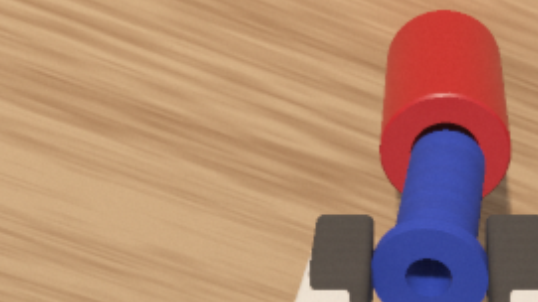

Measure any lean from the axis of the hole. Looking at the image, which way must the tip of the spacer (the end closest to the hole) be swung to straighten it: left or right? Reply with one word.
left
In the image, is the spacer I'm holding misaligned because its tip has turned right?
Yes
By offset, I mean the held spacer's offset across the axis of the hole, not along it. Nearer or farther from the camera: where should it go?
farther
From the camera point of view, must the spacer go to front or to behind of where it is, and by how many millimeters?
To behind, 6.8 mm
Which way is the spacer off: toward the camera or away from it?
Toward the camera, 6.8 mm.
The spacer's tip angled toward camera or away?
toward
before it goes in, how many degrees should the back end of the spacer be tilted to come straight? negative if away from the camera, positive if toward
+3°
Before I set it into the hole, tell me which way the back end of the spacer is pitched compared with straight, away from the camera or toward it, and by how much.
Away from the camera by 3°
